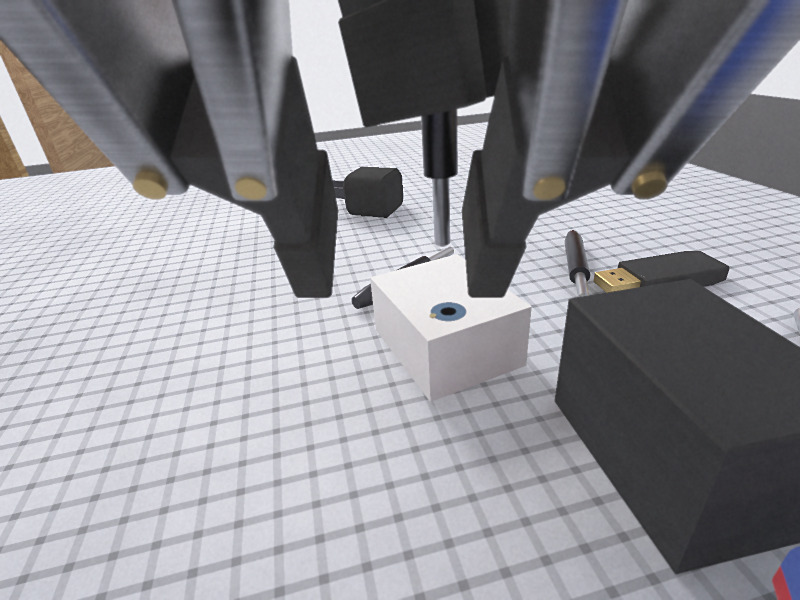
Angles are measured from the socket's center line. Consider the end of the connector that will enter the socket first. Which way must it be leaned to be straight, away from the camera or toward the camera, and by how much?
Toward the camera, 2°
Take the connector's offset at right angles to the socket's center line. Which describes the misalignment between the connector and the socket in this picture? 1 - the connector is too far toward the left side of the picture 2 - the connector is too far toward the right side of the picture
1
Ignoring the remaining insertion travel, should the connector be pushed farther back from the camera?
Yes.
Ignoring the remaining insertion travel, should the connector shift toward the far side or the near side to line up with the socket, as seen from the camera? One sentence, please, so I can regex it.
It should shift toward the far side.
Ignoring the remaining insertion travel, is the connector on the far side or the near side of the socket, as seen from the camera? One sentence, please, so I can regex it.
It is on the near side.
